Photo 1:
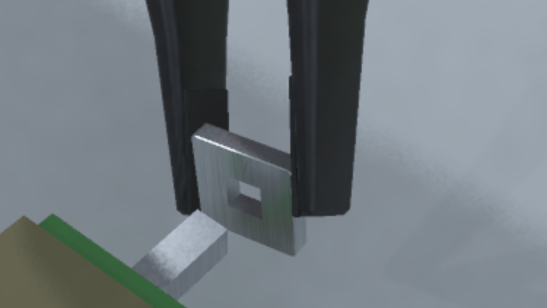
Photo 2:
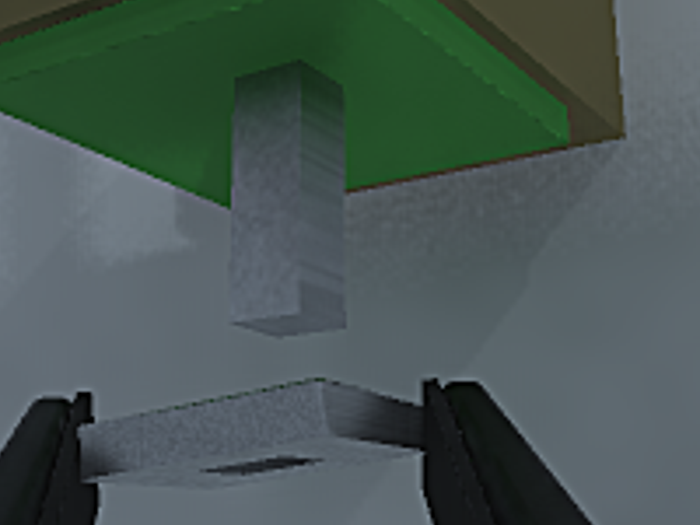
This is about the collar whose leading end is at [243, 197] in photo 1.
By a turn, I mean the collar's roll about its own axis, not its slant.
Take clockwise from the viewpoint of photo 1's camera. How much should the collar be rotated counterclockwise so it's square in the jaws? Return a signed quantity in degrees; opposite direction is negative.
27.2
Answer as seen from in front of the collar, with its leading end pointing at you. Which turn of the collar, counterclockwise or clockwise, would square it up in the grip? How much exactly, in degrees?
27.2 deg counterclockwise
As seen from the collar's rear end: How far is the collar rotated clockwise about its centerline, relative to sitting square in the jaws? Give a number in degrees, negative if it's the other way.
-27.2
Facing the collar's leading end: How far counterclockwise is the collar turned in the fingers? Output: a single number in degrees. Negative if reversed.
-27.2
